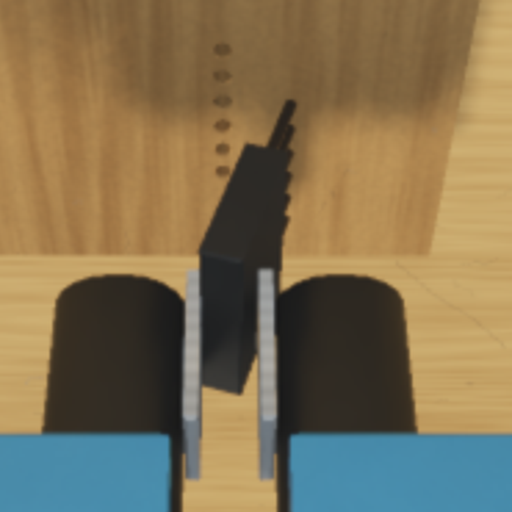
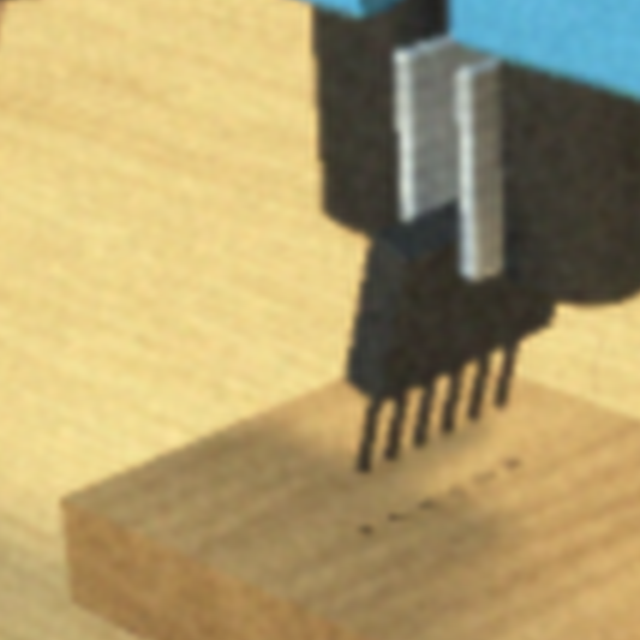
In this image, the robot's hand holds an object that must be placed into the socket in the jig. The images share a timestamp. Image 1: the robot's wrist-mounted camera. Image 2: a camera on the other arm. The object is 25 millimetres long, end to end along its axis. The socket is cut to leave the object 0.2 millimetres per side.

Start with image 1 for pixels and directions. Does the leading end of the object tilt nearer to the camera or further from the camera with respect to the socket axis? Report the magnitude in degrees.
1° further
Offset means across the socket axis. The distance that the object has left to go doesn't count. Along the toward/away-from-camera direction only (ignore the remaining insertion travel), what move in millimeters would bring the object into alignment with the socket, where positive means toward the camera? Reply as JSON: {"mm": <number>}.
{"mm": 6}
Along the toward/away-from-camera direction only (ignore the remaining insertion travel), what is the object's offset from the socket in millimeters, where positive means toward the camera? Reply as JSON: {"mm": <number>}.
{"mm": -6}
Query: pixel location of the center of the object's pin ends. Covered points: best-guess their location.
(287, 163)
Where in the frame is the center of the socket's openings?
(222, 114)
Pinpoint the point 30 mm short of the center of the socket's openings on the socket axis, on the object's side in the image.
(221, 332)
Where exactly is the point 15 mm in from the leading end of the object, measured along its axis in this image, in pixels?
(249, 259)
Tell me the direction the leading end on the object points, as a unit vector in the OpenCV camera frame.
[0.30, -0.77, 0.56]
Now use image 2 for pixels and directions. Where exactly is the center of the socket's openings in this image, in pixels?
(442, 495)
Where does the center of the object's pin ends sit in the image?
(431, 436)
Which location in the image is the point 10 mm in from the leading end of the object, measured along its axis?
(450, 347)
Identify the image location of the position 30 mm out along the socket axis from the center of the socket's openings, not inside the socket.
(429, 171)
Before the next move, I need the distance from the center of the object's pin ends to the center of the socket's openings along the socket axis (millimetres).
1
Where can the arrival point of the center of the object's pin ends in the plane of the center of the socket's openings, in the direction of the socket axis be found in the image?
(432, 450)
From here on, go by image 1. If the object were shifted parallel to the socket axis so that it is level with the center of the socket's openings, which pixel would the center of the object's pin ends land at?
(287, 154)
